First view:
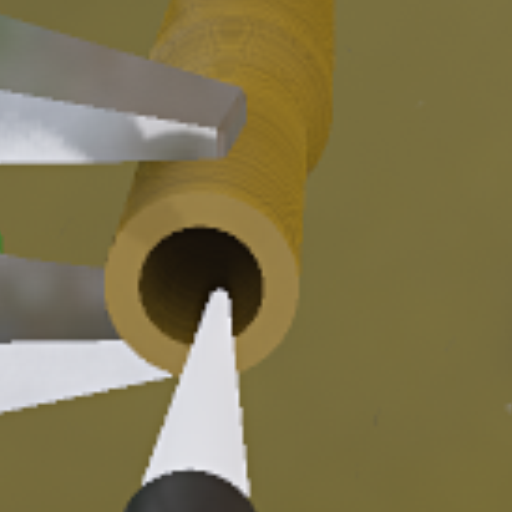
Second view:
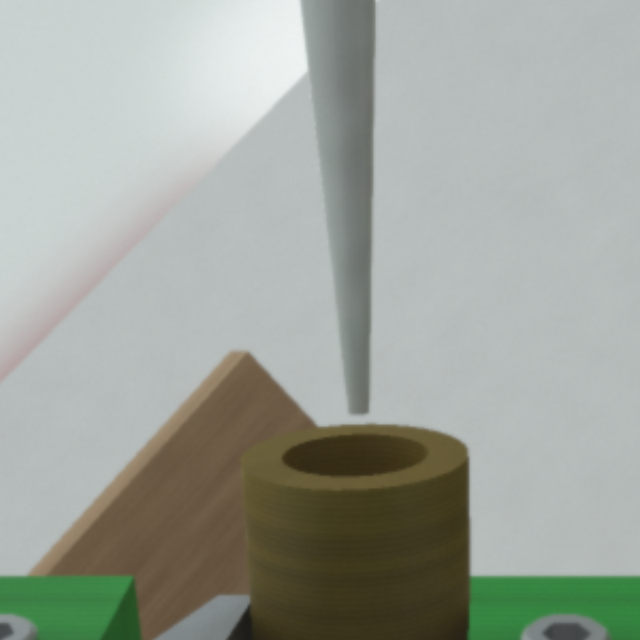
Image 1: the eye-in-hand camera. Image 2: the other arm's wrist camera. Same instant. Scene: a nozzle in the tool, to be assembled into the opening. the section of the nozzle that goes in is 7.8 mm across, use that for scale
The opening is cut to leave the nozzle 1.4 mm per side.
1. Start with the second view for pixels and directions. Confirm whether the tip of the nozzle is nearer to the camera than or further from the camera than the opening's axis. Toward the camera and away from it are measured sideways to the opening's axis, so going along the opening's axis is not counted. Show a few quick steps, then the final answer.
The second view: tip at x=358, y=412, opening at x=355, y=454
The first view: tip at x=219, y=299, opening at x=201, y=287
Let g be the gap along the axis, d the offset away from the second view's camera, and s the offset to the right in the second view
s ≈ 0.4 mm
In the second view it looks 3.0 mm out along the axis: 0.96 g + 0.29 d = 3.0
In the first view it looks 1.7 mm across the axis (right is positive): 0.96 d + 0.29 s = 1.7
Solving: g = 2.6 mm, d = 1.6 mm
So: further

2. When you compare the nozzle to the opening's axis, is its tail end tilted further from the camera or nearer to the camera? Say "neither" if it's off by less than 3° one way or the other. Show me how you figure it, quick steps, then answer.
If it were straight, the nozzle would be seen about 75° from end-on
It's seen about 76° from end-on
Its tail end leans 76 - 75 = 1° further from the camera, so its tip points nearer to the camera
So: neither

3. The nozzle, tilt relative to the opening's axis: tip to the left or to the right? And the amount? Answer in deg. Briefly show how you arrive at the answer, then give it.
Tip at x=358, y=412
20 mm back along its center line: x=344, y=128
If it were straight, that would be at x=346, y=129
The difference has a component of 2.5 px to the left
At about 14.73 px/mm, that's 2.5 / 14.73 = 0.2 mm
Its tail end leans asin(0.2 / 20) = 1° that way, so its tip points to the right
So: 1° right
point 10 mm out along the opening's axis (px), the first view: x=194, y=324
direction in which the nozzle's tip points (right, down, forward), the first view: [0.02, -0.37, 0.93]
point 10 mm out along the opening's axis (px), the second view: x=349, y=317
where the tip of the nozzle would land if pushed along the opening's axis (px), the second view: x=360, y=447
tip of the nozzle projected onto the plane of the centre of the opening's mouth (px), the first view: x=221, y=289
